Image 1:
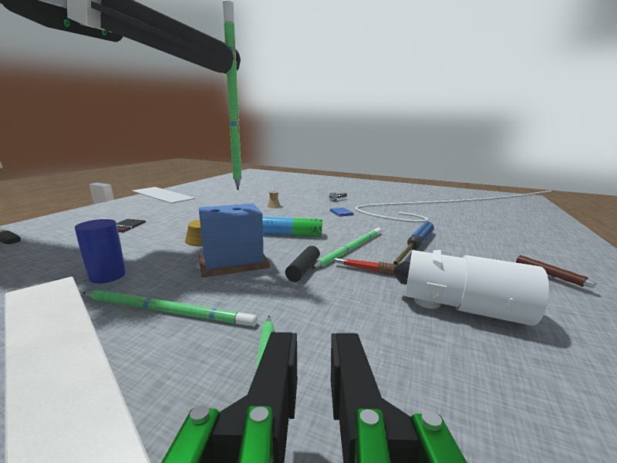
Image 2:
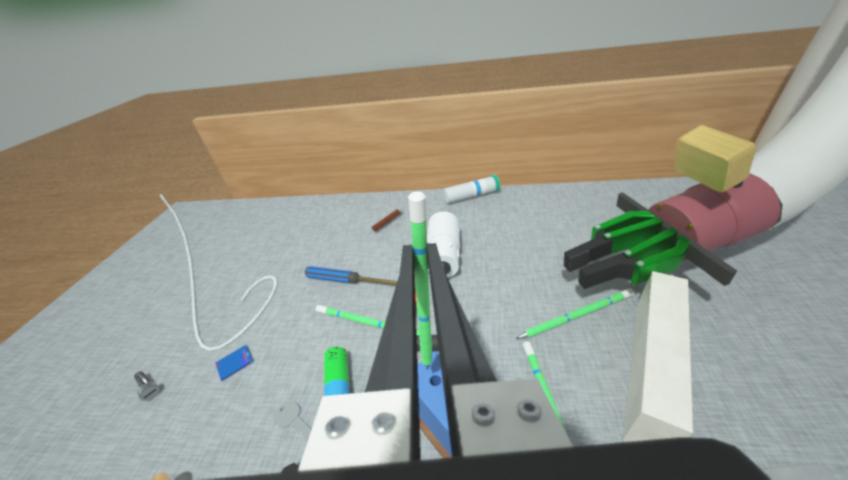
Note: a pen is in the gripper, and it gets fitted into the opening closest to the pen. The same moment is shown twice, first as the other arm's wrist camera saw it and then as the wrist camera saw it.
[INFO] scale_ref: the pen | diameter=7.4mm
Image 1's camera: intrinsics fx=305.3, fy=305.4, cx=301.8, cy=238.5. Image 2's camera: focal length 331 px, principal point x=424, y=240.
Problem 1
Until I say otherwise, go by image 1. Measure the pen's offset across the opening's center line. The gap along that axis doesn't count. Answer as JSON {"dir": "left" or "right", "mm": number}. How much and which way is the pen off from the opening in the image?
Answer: {"dir": "right", "mm": 2}
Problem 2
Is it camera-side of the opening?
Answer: No.
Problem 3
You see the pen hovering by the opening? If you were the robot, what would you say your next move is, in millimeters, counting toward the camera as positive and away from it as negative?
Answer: +4 mm
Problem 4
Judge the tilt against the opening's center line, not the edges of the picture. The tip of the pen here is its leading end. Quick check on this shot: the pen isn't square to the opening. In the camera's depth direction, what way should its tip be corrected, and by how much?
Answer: Toward the camera, 4.4°
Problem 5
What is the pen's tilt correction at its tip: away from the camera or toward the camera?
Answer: The tip needs 4.4° toward the camera.
